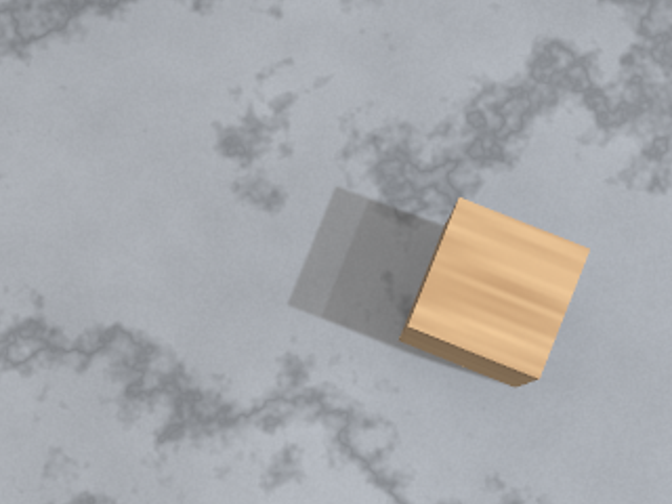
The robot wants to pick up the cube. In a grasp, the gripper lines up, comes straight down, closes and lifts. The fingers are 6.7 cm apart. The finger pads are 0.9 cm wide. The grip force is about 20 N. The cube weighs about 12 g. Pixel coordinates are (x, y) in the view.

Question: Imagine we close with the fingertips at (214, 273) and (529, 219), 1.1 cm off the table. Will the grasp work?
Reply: No.
